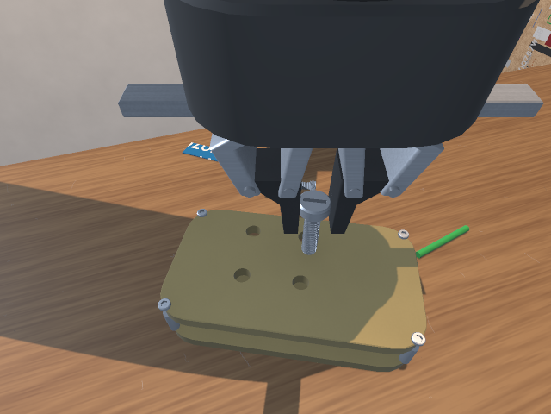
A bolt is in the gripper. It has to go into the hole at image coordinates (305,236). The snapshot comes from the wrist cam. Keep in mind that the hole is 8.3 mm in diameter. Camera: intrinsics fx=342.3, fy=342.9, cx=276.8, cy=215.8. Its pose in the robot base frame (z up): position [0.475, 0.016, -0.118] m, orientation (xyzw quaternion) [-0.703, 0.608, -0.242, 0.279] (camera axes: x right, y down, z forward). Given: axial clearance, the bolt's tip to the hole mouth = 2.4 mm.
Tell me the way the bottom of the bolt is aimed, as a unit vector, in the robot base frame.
[0.02, 0.01, -1.00]
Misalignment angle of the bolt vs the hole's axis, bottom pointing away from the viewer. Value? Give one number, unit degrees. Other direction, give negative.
1
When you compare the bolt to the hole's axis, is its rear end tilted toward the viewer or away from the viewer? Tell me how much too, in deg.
1° toward
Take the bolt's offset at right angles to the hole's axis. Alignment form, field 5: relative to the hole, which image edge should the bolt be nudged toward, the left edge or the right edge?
Left edge
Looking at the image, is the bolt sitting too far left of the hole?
No
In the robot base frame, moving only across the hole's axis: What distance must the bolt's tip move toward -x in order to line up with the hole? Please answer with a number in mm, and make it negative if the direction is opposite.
-10.1
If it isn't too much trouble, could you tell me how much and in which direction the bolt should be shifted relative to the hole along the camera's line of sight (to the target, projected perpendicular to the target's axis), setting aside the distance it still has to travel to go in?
10.1 mm away from the camera
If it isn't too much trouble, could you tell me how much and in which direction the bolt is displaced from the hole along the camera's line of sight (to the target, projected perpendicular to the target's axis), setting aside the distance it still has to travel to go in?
10.1 mm toward the camera
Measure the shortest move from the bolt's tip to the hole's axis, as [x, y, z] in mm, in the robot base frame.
[10.1, 2.4, 0.0]
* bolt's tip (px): [309, 249]
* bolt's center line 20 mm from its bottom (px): [311, 224]
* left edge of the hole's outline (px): [298, 236]
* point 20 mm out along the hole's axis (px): [308, 211]
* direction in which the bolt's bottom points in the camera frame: [0.00, 0.67, 0.74]
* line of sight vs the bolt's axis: 37°
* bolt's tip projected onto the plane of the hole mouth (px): [308, 251]
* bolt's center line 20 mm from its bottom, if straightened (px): [311, 223]
